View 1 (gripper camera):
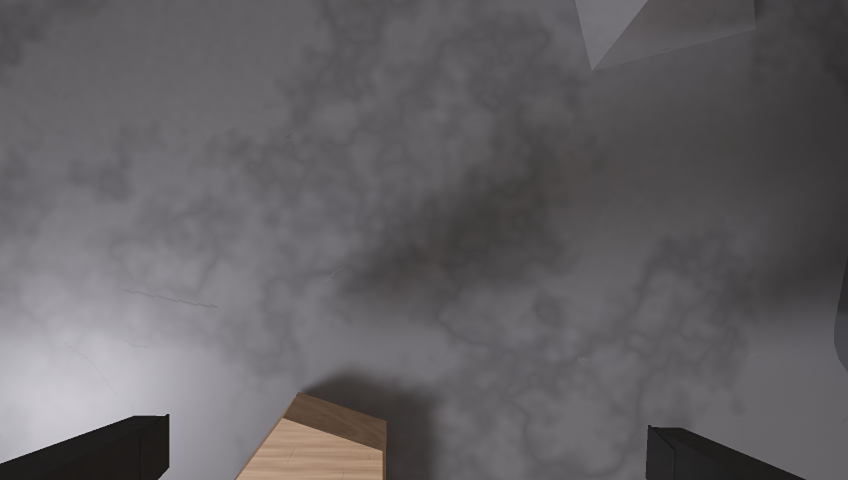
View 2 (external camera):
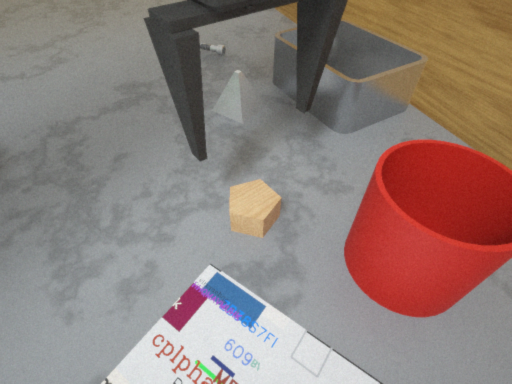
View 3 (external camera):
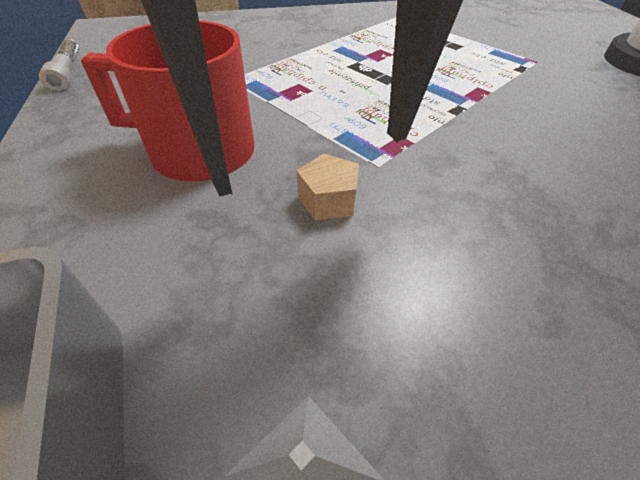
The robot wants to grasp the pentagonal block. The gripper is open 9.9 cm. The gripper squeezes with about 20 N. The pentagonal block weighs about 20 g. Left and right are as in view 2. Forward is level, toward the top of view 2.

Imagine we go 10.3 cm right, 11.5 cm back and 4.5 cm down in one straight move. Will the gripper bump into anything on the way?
Yes
